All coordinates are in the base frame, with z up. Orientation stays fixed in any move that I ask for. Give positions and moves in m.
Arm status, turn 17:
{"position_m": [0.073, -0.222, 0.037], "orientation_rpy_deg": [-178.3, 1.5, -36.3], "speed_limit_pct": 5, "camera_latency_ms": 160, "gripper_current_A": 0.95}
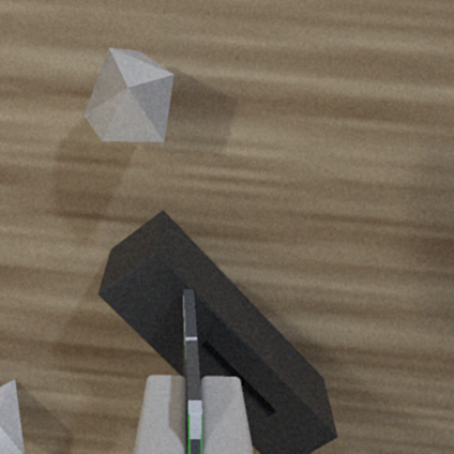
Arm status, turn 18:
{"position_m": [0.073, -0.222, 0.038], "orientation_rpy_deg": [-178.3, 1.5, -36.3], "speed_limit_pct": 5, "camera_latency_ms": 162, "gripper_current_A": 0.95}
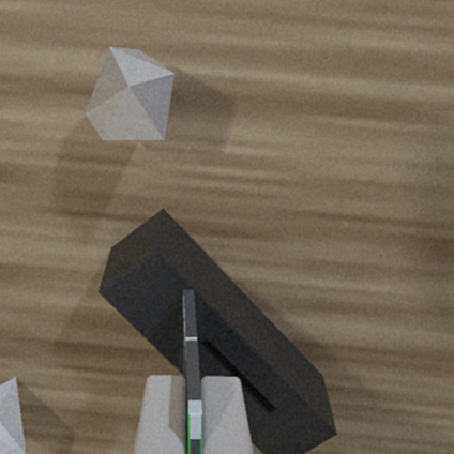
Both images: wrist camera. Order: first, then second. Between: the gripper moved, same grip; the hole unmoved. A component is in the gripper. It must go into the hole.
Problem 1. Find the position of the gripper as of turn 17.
[0.073, -0.222, 0.037]
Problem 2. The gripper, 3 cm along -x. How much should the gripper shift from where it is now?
[-0.030, 0.000, 0.000]
